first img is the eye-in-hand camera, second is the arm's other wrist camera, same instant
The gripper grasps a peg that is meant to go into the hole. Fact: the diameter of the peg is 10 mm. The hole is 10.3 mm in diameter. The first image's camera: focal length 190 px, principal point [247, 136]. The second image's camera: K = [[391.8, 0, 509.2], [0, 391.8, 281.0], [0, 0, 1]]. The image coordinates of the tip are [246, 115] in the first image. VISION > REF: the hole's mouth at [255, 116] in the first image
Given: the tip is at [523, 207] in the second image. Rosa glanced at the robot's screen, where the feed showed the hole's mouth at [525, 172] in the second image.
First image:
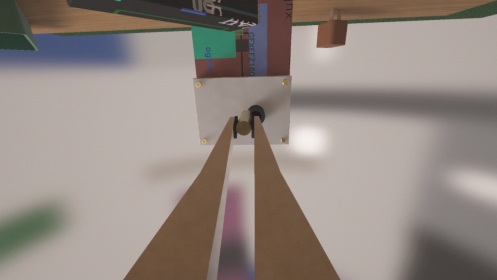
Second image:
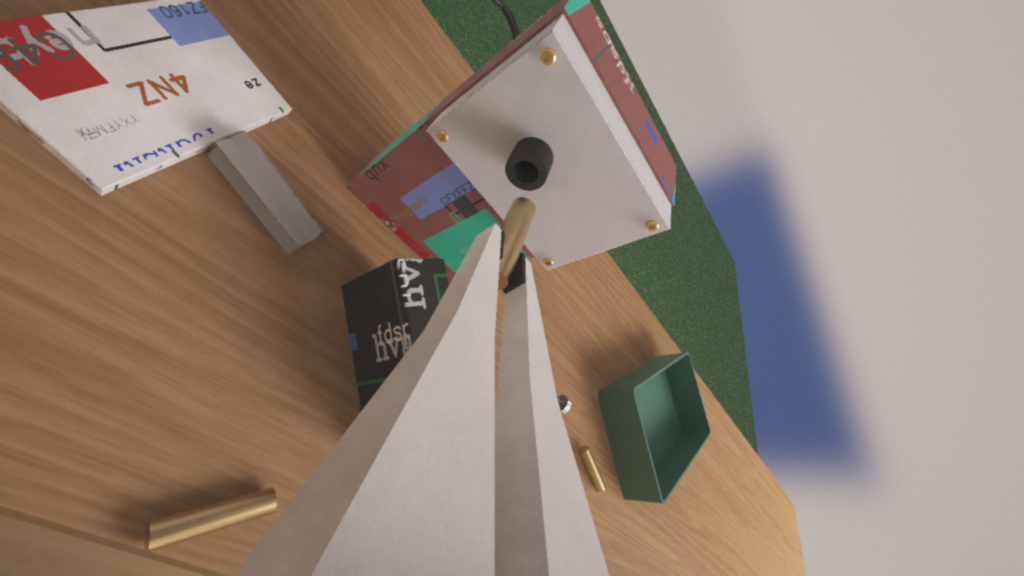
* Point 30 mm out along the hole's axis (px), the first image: [255, 125]
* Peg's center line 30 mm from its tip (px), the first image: [244, 124]
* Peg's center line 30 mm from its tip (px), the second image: [500, 261]
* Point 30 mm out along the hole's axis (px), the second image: [503, 220]
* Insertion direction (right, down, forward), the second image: [0.28, -0.73, 0.63]
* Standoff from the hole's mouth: 11 mm
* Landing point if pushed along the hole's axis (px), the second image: [530, 191]
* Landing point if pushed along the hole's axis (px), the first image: [246, 112]

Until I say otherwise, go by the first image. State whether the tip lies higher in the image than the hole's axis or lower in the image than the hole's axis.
Higher

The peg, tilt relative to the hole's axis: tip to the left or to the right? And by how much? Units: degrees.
0 deg

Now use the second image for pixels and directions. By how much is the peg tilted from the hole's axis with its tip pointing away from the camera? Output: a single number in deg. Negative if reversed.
0
